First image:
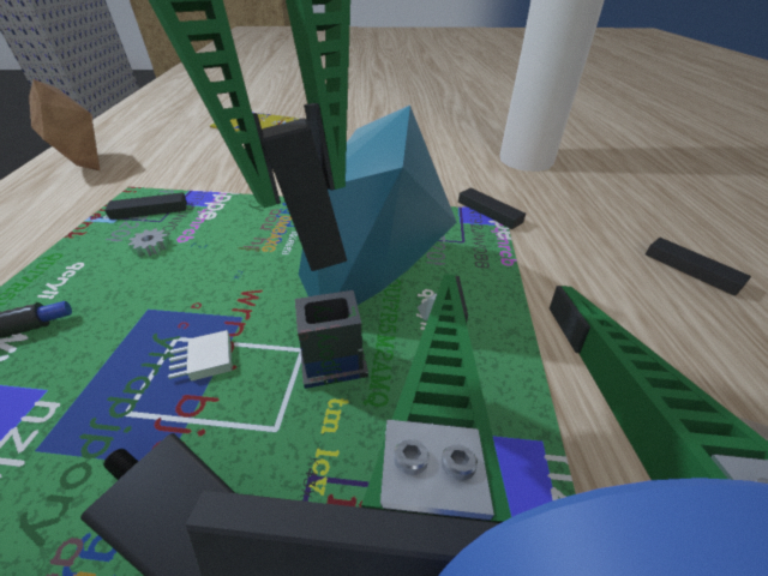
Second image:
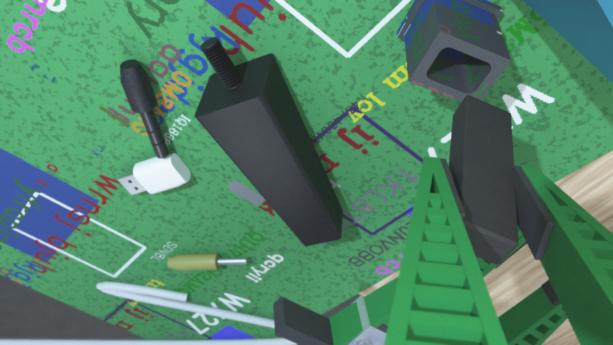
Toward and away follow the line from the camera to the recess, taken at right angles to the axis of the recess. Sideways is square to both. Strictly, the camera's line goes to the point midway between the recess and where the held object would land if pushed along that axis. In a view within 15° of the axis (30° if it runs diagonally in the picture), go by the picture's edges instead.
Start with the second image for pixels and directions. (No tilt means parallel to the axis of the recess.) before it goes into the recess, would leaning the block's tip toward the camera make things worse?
no
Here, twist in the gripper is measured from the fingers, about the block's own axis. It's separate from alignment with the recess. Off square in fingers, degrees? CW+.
+15°
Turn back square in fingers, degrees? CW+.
-15°
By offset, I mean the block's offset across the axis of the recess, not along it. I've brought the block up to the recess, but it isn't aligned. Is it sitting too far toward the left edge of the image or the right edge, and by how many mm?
The right edge, 3.8 mm
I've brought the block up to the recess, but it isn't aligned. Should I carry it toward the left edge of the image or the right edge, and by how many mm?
The left edge, 3.8 mm
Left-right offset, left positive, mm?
-3.8 mm
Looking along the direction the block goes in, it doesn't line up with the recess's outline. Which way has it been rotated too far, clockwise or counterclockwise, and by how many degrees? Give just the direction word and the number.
counterclockwise 3
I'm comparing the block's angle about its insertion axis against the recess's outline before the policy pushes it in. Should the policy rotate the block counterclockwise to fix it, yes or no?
No.
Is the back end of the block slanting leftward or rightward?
It slants leftward.
